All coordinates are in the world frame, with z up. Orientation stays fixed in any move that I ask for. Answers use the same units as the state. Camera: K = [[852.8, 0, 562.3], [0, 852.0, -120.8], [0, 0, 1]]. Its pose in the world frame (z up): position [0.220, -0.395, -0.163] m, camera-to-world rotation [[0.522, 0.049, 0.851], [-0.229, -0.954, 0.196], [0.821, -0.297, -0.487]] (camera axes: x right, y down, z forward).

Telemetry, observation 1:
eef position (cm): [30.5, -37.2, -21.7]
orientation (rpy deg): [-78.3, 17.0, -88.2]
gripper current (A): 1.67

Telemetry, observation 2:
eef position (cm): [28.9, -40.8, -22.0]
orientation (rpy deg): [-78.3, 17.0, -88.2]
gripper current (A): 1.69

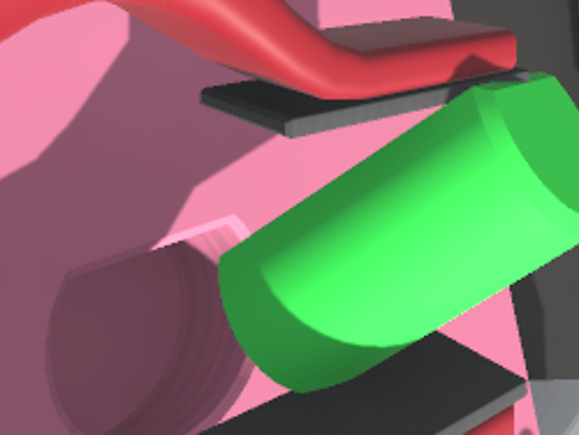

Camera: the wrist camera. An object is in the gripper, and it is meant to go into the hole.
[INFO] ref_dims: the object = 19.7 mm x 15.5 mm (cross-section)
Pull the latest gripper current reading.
1.69 A
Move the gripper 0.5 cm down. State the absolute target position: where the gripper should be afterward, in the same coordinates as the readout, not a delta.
[28.9, -40.8, -22.5]
